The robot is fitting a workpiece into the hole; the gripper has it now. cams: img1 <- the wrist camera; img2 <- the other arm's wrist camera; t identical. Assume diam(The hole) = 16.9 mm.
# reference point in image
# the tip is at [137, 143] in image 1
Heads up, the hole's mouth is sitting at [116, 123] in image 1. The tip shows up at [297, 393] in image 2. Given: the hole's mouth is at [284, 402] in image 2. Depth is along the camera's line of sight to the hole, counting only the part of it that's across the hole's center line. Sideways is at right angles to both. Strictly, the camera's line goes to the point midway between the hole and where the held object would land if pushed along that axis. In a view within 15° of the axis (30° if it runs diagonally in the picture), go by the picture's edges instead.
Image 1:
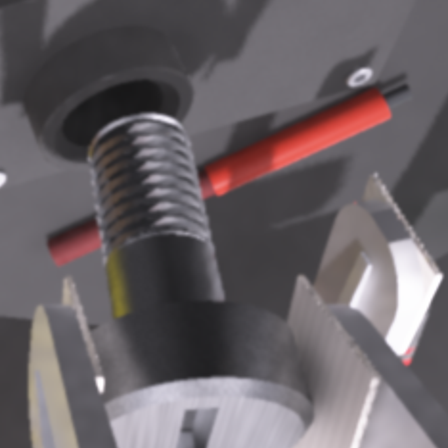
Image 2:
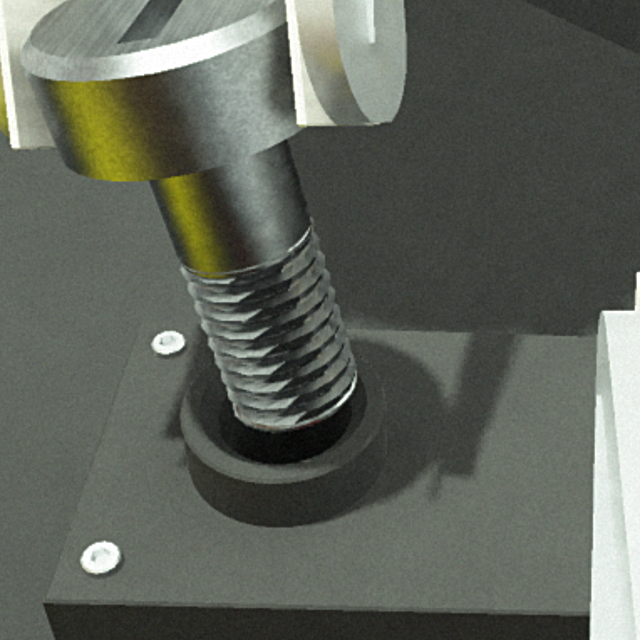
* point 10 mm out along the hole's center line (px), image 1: [138, 174]

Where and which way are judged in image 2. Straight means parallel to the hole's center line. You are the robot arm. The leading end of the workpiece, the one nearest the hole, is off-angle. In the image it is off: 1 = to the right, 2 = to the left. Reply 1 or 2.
1

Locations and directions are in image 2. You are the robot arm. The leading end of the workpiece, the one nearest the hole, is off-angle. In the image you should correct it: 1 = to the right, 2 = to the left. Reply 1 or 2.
2

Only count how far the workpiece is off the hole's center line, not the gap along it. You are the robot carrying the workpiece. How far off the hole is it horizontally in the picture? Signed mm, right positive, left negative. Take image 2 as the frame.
+2 mm

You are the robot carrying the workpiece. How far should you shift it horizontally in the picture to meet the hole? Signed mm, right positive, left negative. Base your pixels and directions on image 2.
-2 mm
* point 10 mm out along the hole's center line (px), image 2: [277, 345]
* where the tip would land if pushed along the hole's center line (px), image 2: [299, 413]

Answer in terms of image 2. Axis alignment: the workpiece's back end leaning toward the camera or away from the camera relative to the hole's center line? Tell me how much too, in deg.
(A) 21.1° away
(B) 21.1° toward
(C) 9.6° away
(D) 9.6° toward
C
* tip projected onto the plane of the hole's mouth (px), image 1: [129, 126]

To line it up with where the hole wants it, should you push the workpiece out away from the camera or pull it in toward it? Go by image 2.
Push out

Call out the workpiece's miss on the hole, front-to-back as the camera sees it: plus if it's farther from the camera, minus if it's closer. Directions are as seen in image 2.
-2 mm
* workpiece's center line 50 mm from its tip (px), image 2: [168, 12]
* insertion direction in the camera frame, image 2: [-0.05, 0.77, 0.64]
